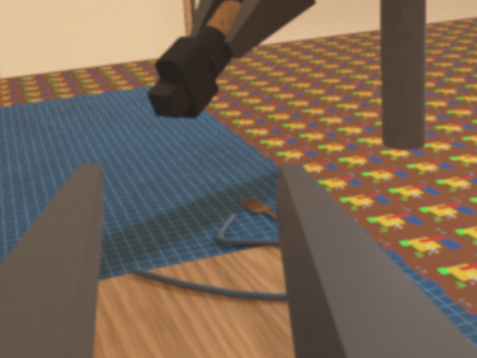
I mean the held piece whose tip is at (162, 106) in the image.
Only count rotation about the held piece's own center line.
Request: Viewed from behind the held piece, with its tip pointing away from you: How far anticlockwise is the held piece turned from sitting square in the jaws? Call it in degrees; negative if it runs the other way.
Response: -1
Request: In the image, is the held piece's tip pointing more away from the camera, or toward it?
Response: Toward
